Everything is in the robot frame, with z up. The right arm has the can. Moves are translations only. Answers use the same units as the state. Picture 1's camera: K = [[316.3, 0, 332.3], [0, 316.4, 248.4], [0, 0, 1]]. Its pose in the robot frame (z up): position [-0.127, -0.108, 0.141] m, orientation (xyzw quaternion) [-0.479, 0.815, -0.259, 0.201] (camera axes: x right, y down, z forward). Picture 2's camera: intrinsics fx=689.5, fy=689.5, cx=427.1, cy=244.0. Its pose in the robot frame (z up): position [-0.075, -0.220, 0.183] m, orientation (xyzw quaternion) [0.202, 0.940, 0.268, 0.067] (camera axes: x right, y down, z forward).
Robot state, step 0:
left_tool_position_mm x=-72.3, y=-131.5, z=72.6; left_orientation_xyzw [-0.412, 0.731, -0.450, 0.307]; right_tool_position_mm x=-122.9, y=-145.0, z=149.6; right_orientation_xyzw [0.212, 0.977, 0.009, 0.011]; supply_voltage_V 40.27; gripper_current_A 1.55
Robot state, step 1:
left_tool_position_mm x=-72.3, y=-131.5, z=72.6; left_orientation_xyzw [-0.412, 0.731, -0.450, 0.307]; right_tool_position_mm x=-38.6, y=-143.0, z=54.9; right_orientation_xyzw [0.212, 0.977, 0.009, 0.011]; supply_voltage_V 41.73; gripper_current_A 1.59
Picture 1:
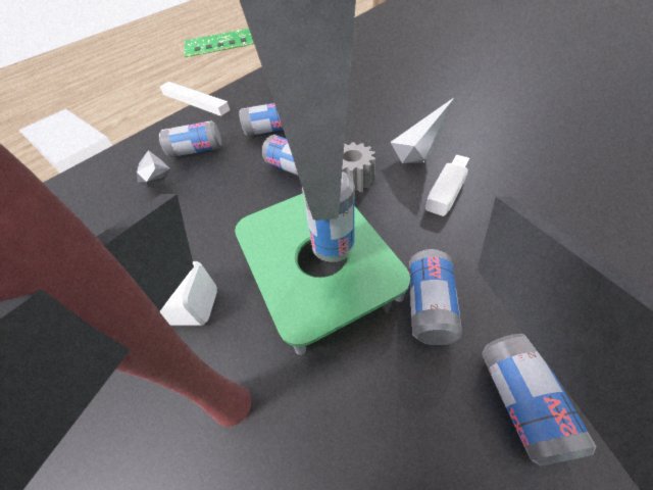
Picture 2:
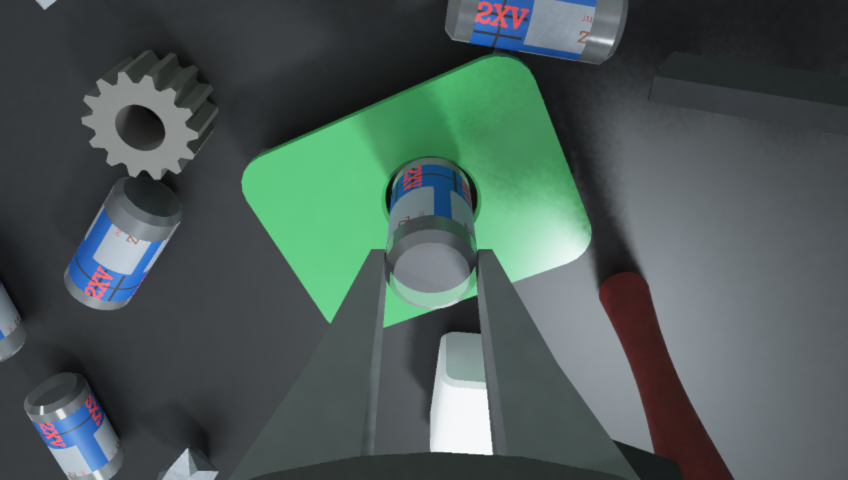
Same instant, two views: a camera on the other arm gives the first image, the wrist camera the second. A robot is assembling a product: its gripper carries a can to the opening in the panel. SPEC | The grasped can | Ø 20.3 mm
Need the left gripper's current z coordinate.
72.6 mm
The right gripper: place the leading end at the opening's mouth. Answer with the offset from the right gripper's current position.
x=2.5, y=5.7, z=-5.0
